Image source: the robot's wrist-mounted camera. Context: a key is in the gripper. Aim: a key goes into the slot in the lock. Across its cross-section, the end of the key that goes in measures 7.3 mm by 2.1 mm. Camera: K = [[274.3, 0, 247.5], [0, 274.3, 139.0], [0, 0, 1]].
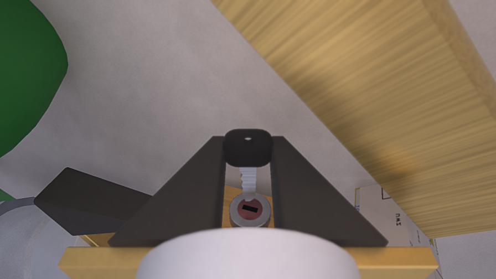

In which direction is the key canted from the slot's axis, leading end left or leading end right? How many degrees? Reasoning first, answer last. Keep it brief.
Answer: Leading end at (247, 199)
30 mm back along its center line: (247, 159)
If it were straight, that would be at (247, 158)
The difference has a component of 0.3 px right
At about 2.39 px/mm, that's 0.3 / 2.39 = 0.1 mm
Its back end leans asin(0.1 / 30) = 0° that way
=> 0°
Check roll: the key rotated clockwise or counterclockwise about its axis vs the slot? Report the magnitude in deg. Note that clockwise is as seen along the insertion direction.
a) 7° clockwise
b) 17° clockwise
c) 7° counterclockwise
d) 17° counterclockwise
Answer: d
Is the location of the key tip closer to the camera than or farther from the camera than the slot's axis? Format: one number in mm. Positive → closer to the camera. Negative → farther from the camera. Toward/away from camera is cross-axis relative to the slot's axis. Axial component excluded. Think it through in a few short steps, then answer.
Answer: Leading end at (247, 199), slot at (250, 208)
Gap along the axis ≈ 9.4 mm
Pushed straight in, it lands at (247, 209)
Its miss has a component of 1.2 px closer to the camera
Scale that way ≈ 1.69 px/mm
Offset = 1.2 / 1.69 = 0.7 mm
=> 0.7
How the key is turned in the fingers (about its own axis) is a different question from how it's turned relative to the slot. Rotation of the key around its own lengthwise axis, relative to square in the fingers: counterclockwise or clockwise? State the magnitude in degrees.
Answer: 0°
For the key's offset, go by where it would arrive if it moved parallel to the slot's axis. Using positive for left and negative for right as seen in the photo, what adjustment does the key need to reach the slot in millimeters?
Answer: -1.2 mm
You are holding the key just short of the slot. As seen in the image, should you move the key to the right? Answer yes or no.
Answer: Yes
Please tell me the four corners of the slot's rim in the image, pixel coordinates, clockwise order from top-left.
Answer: (243, 204), (258, 208), (256, 213), (241, 208)
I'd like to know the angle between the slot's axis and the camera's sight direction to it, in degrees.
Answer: 32
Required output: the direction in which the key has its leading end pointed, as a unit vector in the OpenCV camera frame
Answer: [0.00, 0.72, 0.70]
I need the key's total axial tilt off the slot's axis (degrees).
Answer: 1
